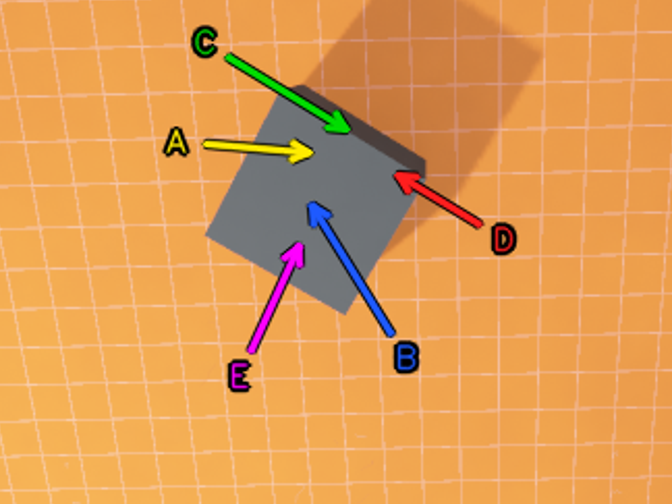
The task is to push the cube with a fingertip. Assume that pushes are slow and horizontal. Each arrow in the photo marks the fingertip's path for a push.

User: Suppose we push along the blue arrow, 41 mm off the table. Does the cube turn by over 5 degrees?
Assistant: Yes.
